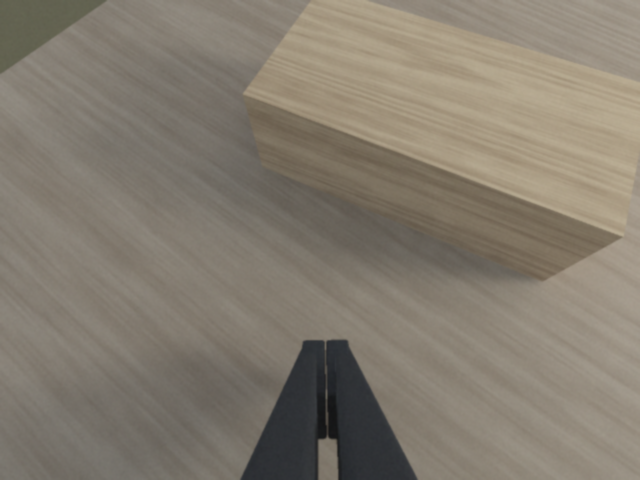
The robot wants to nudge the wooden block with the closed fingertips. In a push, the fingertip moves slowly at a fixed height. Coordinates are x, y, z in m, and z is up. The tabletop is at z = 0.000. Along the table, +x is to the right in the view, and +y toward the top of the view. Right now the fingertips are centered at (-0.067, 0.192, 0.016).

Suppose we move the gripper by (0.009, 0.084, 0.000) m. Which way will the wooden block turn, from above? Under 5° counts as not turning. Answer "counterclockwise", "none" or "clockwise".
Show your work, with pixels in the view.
The push goes from (325, 360) to (348, 131).
In the view, it goes mostly up.
The center of mass is at (429, 132). Projected to the push's height, it's at (426, 139).
The push's line passes left of the center of mass.
Pushing up, left of the center of mass, turns it clockwise.
Answer: clockwise
